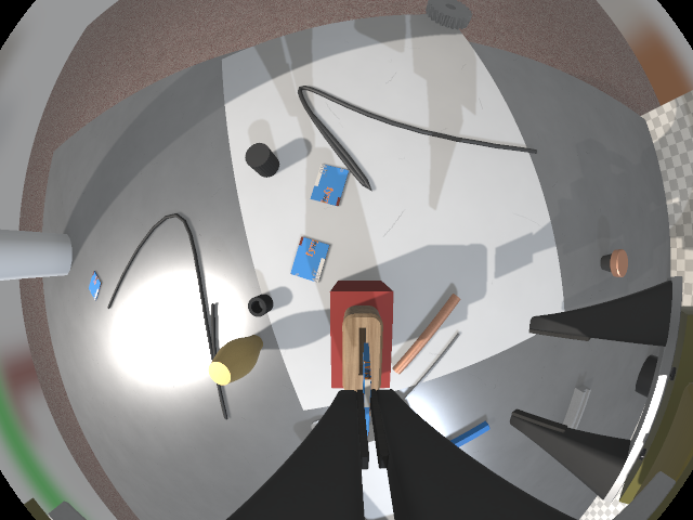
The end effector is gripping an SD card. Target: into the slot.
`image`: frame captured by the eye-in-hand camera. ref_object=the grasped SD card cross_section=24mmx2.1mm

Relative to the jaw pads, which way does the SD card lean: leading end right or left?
right
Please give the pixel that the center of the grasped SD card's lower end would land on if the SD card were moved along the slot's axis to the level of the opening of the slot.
[364, 356]
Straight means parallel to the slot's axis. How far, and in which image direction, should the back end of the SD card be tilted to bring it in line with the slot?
2° to the right
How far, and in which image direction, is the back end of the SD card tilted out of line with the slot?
2° to the left
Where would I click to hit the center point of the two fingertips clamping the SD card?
[365, 395]
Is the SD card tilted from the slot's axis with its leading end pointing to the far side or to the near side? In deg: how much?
1° to the near side
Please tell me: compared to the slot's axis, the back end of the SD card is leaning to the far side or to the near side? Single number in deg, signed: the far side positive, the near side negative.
1
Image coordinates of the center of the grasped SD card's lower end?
[365, 367]
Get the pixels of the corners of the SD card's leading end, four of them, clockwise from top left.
[363, 342], [368, 342], [367, 390], [362, 390]
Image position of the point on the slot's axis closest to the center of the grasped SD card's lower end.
[363, 363]
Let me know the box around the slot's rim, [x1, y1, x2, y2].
[358, 327, 366, 375]
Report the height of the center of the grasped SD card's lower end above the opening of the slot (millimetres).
13
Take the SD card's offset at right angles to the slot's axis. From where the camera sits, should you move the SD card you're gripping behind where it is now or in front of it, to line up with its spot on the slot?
In front
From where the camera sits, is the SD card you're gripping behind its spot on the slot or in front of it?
Behind
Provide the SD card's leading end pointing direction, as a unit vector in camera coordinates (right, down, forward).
[0.06, -0.04, 1.00]
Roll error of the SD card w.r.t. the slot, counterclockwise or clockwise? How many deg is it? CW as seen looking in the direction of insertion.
0°
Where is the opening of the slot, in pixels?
[362, 352]
